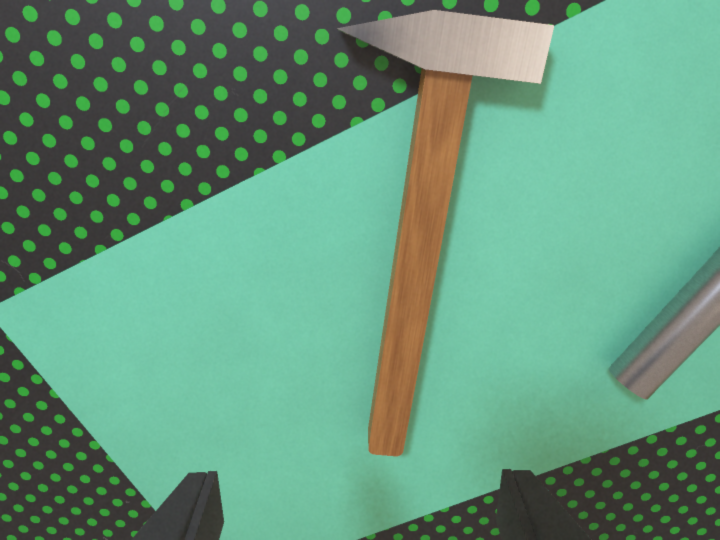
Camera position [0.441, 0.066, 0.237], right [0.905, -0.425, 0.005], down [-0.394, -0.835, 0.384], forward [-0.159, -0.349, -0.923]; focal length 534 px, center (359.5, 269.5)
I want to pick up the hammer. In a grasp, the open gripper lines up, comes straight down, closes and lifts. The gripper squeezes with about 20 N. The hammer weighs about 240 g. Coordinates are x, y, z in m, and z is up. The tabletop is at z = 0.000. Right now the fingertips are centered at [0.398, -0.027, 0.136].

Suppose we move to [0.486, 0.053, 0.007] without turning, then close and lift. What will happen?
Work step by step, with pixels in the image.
Open fingertips: [388, 28] and [564, 27]
Their height above the table: 0.007 m
Way in: a finger hits the hammer at [385, 50].
Answer: A finger hits the hammer on the way in.
